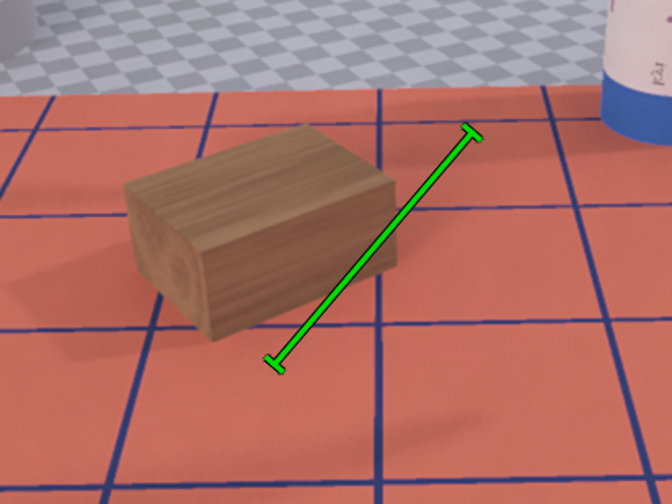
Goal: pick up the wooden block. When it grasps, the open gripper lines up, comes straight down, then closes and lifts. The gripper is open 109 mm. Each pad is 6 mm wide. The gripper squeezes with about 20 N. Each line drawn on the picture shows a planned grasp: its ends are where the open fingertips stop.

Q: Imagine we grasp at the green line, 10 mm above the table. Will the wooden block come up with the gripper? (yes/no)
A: no
